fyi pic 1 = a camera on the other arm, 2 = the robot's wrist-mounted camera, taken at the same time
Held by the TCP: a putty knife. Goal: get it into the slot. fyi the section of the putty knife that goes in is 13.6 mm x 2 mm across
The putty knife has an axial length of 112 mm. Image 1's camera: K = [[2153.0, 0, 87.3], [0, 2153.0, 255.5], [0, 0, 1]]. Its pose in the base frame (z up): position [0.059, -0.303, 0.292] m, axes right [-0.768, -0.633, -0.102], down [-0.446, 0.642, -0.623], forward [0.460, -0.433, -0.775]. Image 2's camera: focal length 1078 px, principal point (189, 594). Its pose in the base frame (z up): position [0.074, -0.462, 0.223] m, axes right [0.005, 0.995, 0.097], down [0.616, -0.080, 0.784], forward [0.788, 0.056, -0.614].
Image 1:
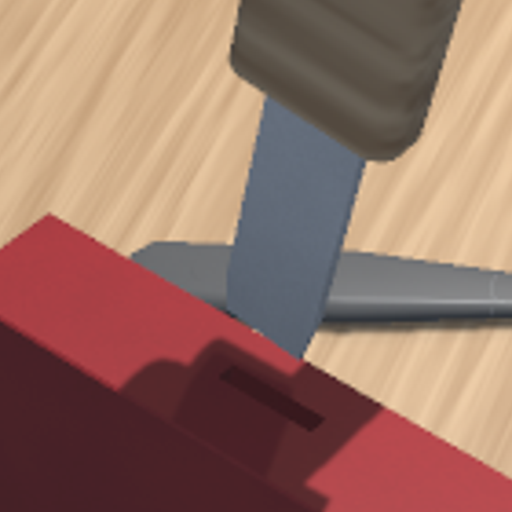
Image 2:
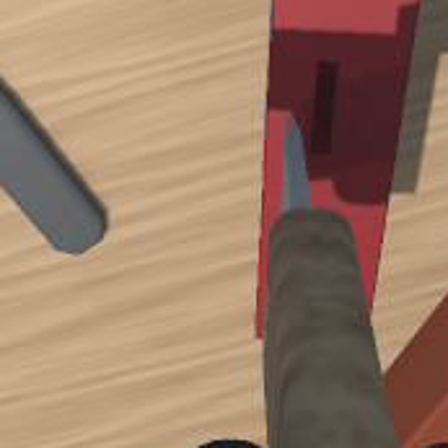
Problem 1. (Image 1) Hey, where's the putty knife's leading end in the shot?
(264, 332)
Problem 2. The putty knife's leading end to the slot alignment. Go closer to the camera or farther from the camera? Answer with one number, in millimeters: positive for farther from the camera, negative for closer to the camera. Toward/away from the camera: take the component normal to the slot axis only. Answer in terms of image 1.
-7
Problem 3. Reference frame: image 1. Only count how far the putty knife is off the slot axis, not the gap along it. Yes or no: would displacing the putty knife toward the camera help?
Yes
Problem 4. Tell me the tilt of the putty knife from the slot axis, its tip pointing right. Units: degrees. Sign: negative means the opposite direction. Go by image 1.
-4
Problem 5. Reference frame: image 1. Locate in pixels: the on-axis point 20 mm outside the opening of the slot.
(286, 283)
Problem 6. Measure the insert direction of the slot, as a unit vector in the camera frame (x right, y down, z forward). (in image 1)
[-0.03, 0.75, 0.67]
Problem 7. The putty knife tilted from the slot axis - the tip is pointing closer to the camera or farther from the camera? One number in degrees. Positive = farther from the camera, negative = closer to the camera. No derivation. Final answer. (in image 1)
+9
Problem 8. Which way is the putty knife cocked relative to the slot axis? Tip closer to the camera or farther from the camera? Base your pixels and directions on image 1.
farther
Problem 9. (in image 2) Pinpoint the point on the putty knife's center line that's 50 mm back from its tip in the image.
(307, 314)
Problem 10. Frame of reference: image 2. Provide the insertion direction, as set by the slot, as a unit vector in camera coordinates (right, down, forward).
[0.12, -0.78, 0.61]
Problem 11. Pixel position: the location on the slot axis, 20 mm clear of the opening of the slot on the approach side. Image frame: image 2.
(318, 180)
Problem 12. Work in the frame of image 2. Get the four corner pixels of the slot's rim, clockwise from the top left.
(317, 61), (339, 62), (329, 154), (309, 153)
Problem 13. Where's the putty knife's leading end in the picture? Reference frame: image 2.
(287, 155)
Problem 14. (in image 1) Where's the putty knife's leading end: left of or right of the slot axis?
left
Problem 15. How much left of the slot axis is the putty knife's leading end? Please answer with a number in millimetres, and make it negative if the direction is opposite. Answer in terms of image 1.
+2
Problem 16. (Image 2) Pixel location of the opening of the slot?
(323, 109)
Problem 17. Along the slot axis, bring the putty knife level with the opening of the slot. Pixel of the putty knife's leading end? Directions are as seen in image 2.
(289, 139)
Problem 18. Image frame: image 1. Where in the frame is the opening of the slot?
(271, 397)
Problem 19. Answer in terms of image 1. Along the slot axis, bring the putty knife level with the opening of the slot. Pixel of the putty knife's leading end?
(261, 358)
